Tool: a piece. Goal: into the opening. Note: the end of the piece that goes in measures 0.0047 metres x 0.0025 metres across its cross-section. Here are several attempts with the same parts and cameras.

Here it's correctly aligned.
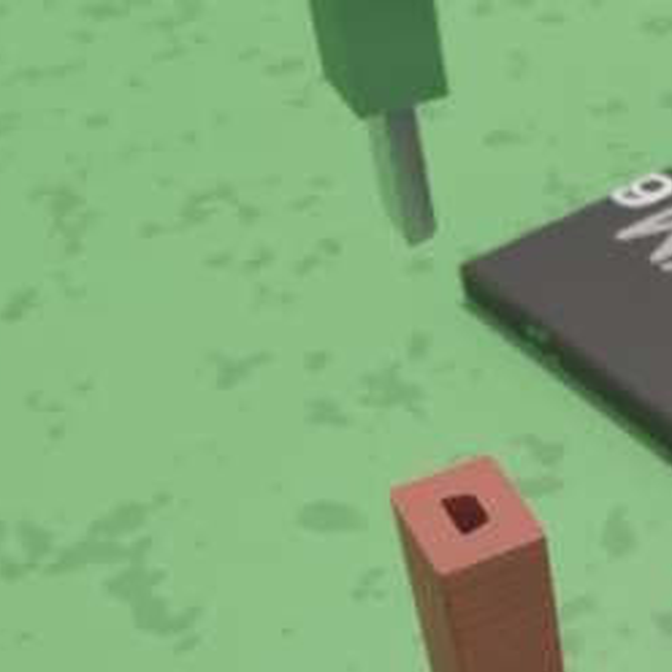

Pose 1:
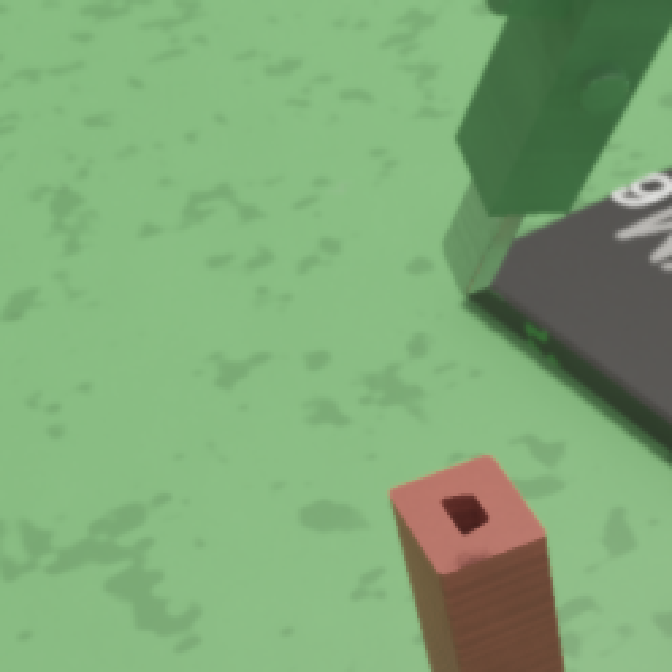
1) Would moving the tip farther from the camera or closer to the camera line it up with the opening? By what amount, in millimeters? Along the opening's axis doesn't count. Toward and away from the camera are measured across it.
1 mm closer
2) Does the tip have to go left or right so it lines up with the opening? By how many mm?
3 mm left
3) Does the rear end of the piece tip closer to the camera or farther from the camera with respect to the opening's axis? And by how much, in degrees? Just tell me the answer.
20° closer
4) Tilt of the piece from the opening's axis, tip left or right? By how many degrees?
23° left

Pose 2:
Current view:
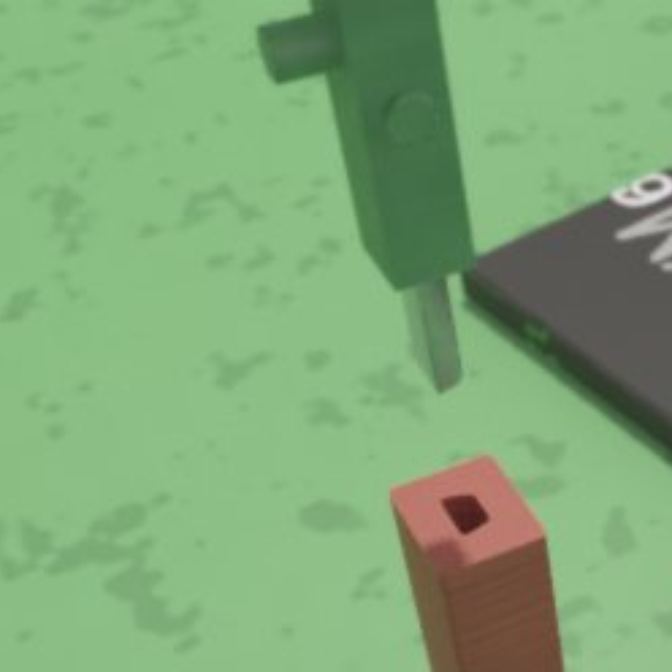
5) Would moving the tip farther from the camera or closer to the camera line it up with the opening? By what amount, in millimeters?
0 mm
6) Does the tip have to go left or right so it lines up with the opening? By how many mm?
0 mm
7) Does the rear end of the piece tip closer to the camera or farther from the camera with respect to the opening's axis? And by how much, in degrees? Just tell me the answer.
0°
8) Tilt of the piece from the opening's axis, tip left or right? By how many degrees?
0°

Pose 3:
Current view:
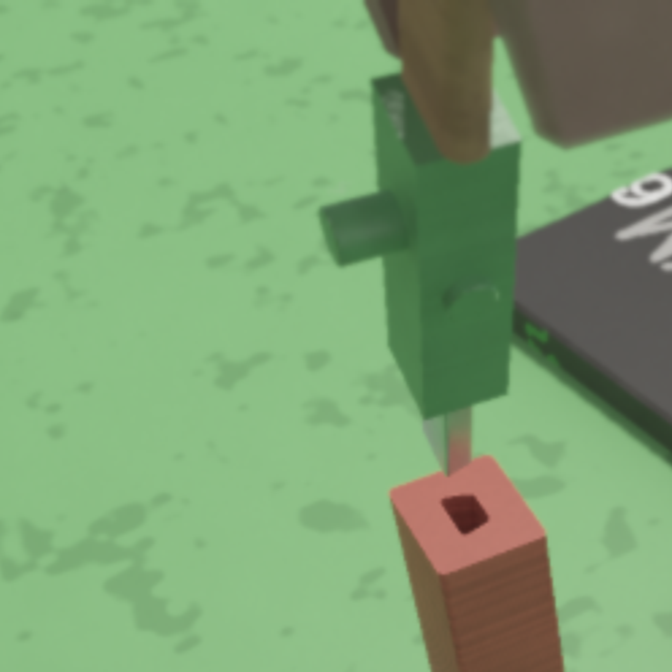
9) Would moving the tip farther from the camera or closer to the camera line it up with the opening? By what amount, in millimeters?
6 mm farther
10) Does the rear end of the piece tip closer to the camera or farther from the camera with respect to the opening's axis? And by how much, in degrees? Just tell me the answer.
19° closer
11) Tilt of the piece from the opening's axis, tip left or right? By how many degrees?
5° left

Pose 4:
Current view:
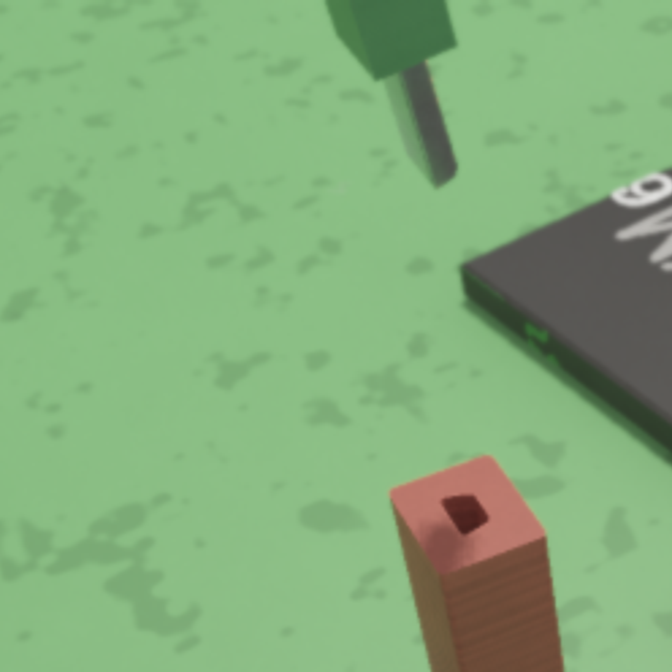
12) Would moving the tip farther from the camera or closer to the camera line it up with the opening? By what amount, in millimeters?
7 mm closer
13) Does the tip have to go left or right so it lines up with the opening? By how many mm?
2 mm left
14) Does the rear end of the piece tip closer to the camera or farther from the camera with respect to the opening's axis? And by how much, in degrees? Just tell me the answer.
7° closer
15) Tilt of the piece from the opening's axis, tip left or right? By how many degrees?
6° right

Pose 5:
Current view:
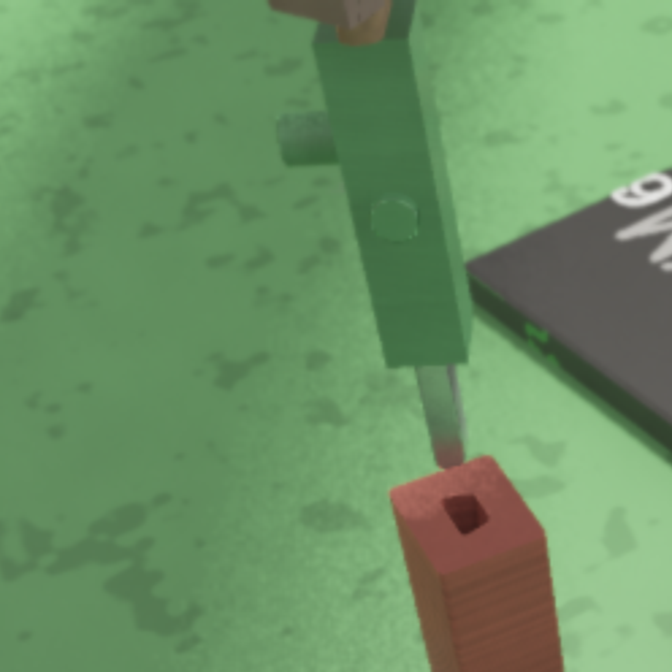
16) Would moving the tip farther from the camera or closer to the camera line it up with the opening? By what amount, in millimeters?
1 mm closer
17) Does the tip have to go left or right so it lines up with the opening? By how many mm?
0 mm
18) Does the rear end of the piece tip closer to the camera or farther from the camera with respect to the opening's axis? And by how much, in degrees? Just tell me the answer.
4° farther
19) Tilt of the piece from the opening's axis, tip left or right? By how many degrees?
1° right

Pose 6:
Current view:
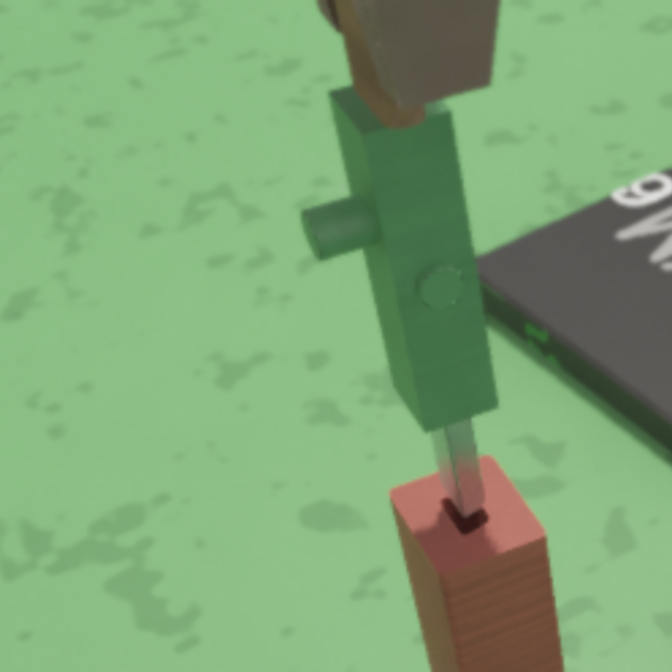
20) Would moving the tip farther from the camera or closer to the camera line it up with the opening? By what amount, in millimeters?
0 mm
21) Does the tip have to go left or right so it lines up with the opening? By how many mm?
0 mm
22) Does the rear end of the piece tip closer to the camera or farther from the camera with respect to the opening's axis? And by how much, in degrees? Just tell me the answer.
0°
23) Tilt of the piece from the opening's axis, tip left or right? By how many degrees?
0°

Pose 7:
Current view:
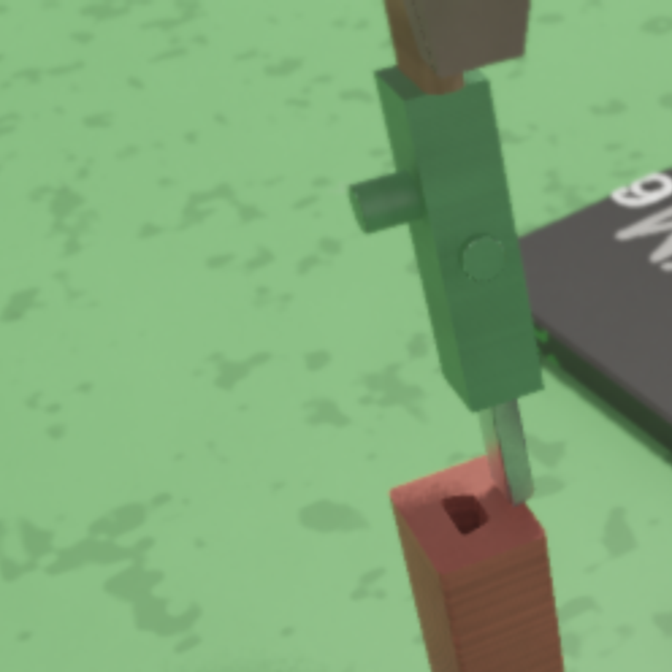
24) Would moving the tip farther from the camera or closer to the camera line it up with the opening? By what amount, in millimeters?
1 mm closer
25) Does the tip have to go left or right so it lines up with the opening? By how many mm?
4 mm left
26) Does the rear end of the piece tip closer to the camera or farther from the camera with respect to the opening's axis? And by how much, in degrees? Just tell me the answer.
7° farther
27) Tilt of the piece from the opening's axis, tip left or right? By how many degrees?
2° right
